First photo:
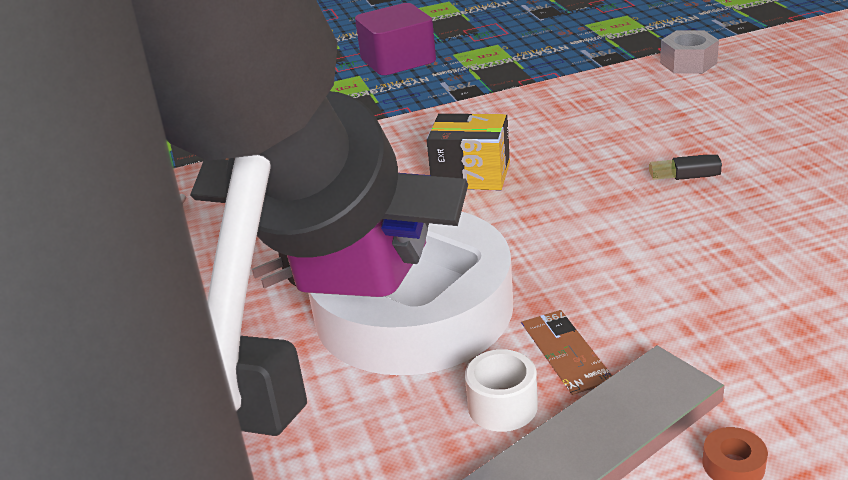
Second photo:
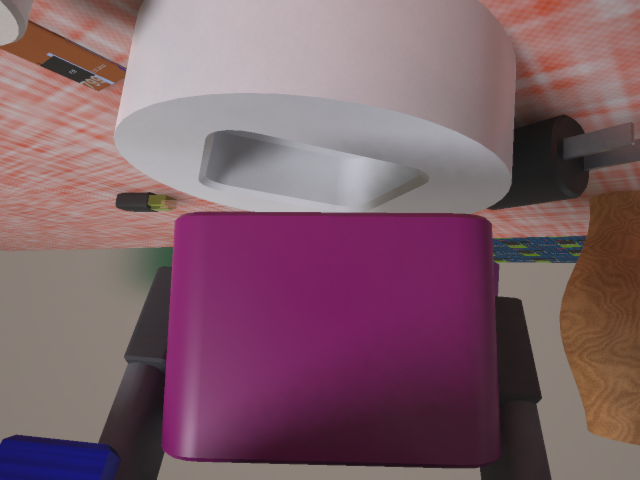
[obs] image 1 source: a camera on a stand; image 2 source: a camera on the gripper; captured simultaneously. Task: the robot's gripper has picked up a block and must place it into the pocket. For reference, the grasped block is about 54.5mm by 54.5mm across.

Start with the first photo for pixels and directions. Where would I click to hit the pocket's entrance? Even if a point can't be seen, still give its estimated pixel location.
[411, 263]

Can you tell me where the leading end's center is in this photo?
[362, 264]

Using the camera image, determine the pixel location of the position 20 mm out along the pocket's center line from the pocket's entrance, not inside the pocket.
[407, 232]

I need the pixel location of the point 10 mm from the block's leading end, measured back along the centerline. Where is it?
[358, 247]

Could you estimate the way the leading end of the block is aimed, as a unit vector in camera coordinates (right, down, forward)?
[0.17, 0.85, 0.50]

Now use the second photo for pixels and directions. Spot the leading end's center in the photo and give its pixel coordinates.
[332, 236]

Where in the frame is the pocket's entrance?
[303, 181]

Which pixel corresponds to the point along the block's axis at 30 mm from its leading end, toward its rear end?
[330, 379]

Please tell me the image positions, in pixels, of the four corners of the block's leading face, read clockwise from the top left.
[167, 211], [499, 213], [429, 252], [237, 250]

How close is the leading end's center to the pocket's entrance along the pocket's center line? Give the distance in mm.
22.1 mm

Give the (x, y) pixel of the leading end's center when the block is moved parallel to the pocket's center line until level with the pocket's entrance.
[342, 140]

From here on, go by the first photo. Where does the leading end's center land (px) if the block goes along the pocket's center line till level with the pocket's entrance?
[368, 299]

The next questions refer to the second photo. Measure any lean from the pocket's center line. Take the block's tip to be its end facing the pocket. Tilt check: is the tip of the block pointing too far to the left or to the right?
left

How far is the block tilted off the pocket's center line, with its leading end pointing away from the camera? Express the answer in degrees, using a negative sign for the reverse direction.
-1

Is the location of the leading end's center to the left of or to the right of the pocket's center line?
right

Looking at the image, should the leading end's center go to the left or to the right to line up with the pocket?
left

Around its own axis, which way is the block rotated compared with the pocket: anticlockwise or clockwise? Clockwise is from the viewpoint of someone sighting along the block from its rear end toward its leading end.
anticlockwise

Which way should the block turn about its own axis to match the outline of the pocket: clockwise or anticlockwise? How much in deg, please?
clockwise, 19 degrees

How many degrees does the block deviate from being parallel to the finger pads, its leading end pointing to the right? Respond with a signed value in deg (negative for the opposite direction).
-4

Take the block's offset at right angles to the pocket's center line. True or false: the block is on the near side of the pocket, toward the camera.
True

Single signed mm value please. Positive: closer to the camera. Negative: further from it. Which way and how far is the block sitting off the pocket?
35.3
